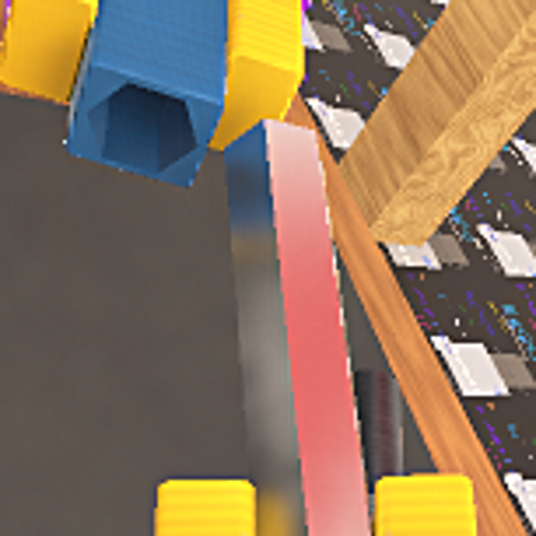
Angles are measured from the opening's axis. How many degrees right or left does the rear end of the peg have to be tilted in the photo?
4° left.

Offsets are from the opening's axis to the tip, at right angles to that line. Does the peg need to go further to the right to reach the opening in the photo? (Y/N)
N

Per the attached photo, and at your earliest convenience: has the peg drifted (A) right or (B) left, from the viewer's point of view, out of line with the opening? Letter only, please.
A

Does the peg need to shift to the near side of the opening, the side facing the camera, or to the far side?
near
